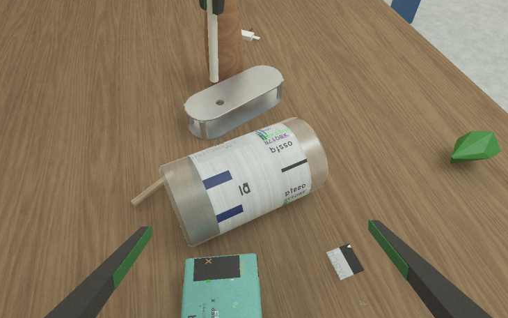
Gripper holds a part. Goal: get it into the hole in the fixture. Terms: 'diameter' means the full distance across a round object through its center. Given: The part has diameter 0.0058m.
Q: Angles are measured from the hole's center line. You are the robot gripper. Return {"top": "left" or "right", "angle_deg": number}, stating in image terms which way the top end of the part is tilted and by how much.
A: {"top": "right", "angle_deg": 4}

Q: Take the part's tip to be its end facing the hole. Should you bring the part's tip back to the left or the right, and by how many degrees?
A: The right, 4°

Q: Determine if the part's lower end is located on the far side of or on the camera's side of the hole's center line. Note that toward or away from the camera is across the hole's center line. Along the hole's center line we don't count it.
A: Far side

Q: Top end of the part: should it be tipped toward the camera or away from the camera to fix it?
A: toward

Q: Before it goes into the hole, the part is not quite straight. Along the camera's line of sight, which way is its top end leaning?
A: Away from the camera
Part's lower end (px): (214, 80)
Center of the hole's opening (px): (219, 102)
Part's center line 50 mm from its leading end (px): (212, 7)
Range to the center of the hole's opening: 24.1 cm
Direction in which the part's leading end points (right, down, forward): [-0.09, 0.70, 0.71]
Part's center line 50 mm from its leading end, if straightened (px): (205, 10)
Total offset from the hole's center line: 3.3 mm
